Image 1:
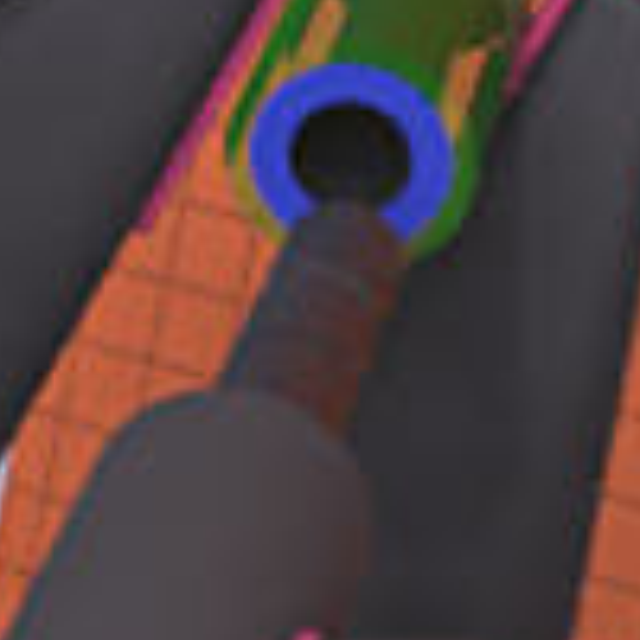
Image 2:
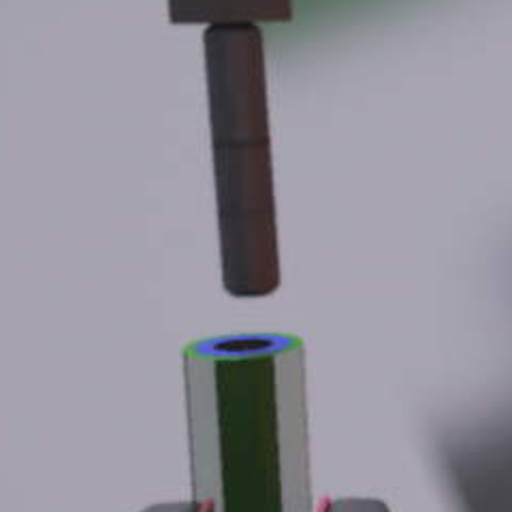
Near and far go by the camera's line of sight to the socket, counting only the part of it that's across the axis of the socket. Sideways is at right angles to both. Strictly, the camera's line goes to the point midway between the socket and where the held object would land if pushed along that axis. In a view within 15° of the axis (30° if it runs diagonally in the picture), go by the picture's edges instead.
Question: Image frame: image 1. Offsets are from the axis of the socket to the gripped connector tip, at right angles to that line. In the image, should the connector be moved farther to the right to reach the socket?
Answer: No
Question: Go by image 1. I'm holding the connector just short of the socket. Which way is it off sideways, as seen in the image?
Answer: Right.
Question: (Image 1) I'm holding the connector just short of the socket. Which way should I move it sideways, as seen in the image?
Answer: Left.
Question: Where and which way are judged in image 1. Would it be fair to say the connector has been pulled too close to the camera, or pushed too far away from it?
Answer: pushed
